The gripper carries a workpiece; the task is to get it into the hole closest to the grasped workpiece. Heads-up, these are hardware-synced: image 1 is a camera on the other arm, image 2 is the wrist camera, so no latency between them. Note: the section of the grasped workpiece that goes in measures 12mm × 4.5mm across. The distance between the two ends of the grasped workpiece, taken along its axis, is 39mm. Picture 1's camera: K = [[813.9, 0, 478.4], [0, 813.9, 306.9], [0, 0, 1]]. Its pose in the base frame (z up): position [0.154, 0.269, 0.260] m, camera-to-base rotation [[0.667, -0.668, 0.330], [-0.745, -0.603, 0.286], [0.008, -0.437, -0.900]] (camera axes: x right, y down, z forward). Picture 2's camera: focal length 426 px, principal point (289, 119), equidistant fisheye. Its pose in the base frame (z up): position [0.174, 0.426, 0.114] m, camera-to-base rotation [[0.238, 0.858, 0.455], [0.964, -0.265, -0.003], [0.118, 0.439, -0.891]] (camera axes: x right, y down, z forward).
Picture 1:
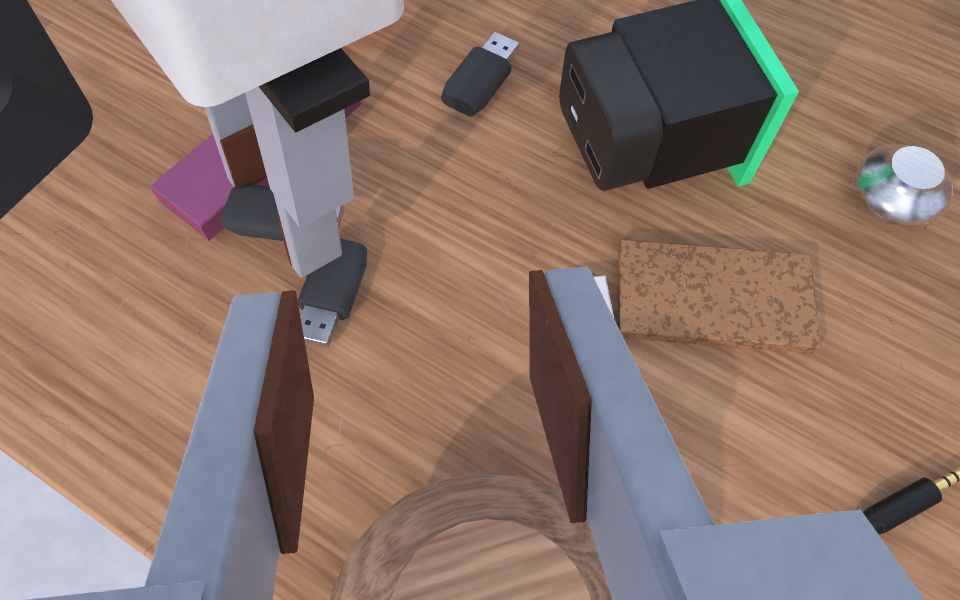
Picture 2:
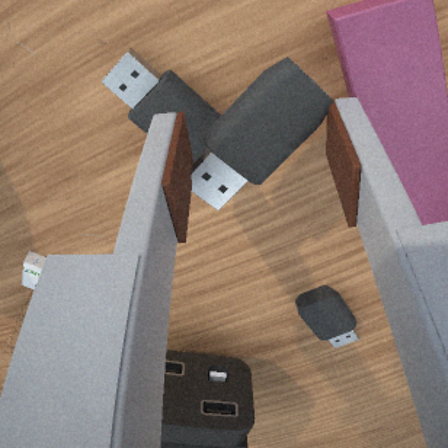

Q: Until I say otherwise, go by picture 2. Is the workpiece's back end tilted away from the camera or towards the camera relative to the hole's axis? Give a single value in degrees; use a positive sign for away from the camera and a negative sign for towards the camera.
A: 9
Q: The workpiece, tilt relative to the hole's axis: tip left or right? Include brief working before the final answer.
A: Tip at (199, 193)
30 mm back along its center line: (282, 108)
If it were straight, that would be at (225, 84)
The difference has a component of 63.5 px right
At about 4.41 px/mm, that's 63.5 / 4.41 = 14.4 mm
Its back end leans asin(14.4 / 30) = 29° that way, so its tip points left
Answer: Left
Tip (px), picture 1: (338, 221)
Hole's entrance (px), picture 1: (593, 159)
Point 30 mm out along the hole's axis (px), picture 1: (513, 180)
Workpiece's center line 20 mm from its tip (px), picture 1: (283, 214)
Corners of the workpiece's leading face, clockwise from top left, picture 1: (341, 202), (345, 209), (335, 240), (332, 233)
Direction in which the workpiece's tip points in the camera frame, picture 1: [0.98, 0.13, -0.17]
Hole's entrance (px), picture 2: (166, 367)
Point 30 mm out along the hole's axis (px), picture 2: (173, 325)
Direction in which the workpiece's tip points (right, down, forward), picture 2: [-0.69, 0.71, 0.14]
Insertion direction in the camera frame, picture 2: [-0.28, 0.88, 0.39]
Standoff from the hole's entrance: 92.3 mm
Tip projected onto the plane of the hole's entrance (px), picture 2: (165, 375)
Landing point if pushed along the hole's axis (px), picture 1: (594, 153)
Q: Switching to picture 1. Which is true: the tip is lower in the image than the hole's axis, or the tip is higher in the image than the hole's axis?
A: Higher
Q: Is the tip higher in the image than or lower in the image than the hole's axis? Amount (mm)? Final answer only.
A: 2.0 mm higher
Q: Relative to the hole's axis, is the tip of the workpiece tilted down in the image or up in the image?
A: Down
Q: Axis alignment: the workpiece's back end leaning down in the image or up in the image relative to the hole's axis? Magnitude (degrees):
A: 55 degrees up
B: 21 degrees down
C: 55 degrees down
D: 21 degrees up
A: D
